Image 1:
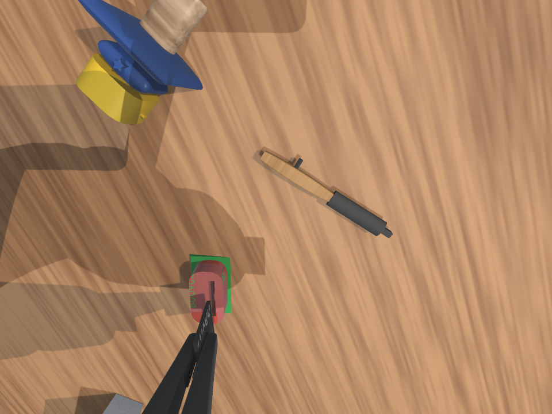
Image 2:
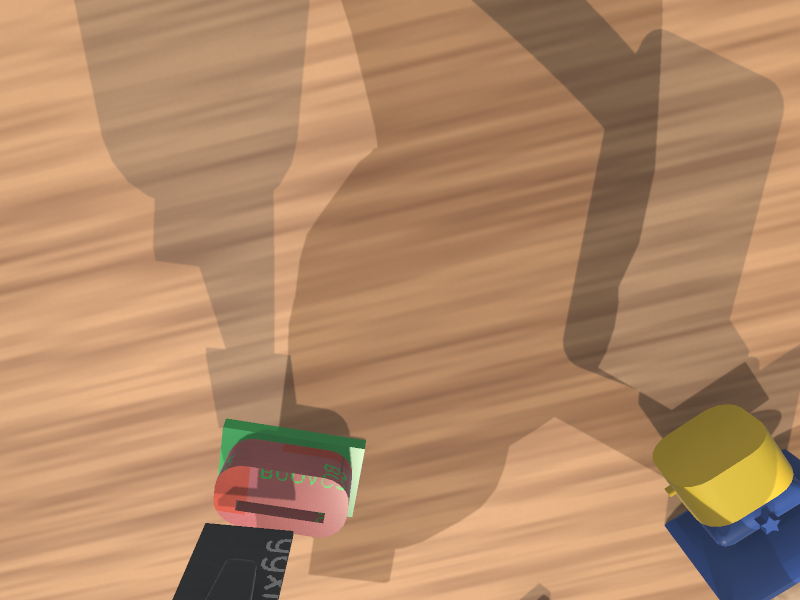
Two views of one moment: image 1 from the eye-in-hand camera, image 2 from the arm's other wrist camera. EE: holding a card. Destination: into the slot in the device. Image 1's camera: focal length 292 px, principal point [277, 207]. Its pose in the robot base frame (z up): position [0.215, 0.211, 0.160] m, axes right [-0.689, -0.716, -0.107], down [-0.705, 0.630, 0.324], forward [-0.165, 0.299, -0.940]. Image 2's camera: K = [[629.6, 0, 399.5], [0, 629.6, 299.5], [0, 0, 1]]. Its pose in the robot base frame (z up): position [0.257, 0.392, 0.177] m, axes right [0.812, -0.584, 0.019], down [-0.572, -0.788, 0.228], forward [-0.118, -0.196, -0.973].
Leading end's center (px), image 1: [210, 317]
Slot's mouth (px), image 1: [212, 299]
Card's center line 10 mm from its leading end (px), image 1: [207, 329]
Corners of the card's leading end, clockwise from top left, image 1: [206, 300], [210, 300], [214, 333], [211, 333]
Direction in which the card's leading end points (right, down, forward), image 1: [-0.02, -0.33, 0.94]
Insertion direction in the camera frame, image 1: [0.00, -0.33, 0.94]
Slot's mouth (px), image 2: [280, 511]
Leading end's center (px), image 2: [249, 529]
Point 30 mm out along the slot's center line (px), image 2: [257, 592]
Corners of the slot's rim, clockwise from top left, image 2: [236, 500], [325, 513], [323, 523], [234, 510]
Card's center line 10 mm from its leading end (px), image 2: [240, 556]
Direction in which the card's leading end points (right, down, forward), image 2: [0.00, -0.35, 0.94]
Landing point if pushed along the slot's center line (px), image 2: [256, 510]
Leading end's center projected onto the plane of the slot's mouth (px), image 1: [213, 308]
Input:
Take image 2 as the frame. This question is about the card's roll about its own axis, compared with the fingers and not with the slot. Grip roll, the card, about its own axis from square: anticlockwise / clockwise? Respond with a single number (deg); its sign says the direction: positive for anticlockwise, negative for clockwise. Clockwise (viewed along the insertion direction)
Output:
1.9
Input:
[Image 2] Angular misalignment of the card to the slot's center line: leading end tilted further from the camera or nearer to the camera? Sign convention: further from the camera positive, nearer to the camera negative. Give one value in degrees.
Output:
-1.2
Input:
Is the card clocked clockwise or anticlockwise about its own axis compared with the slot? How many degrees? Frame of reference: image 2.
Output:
3.9° anticlockwise
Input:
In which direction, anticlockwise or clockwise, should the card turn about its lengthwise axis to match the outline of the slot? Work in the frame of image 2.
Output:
Clockwise
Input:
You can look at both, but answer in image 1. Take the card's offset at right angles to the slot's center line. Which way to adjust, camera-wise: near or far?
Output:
Near.
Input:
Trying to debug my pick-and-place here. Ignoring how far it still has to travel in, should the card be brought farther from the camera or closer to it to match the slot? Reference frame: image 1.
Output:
Closer
